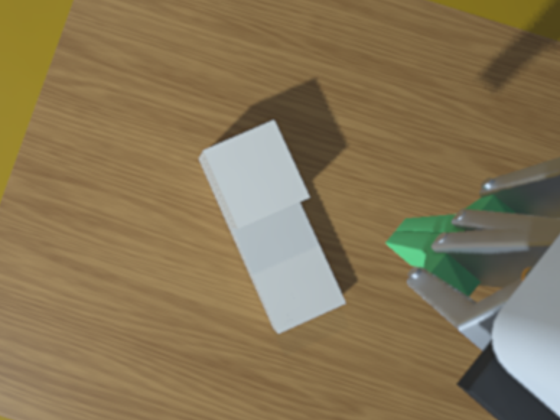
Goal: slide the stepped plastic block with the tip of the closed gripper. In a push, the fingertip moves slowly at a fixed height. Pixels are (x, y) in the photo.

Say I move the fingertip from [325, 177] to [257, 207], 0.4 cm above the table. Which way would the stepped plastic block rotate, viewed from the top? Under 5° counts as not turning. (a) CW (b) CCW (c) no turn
c
